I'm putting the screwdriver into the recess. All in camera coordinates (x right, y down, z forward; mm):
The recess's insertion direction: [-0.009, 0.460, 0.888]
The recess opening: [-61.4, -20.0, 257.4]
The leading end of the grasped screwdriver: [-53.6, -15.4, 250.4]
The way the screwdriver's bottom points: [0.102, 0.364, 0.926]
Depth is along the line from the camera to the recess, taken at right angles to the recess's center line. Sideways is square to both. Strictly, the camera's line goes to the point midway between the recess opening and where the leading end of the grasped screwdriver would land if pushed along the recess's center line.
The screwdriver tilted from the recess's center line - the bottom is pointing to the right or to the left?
right

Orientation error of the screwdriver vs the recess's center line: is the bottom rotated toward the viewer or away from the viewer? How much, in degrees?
3.0° away

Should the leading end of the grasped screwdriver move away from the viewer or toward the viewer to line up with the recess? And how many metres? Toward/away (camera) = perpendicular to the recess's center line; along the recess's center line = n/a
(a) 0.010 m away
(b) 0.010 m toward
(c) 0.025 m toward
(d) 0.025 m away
a

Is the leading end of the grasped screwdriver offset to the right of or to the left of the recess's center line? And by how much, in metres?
0.004 m right
